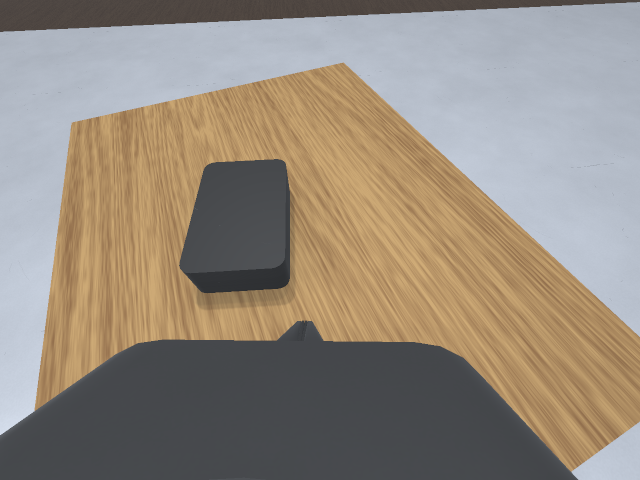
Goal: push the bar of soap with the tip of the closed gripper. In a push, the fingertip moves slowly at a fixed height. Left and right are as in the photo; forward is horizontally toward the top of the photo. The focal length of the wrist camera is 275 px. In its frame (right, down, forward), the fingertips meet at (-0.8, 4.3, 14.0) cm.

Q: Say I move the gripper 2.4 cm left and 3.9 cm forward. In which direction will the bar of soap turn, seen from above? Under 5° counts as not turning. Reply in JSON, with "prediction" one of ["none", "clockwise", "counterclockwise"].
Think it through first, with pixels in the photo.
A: The push goes from (304, 325) to (265, 259).
In the photo, it goes mostly up.
The center of mass is at (244, 220). Projected to the push's height, it's at (247, 228).
The push's line passes through the center of mass.
Pushing up, through the center of mass, slides it with almost no turn.
Answer: {"prediction": "none"}

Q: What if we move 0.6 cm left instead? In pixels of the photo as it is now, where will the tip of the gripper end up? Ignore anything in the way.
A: (293, 325)

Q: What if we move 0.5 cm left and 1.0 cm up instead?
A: (292, 318)
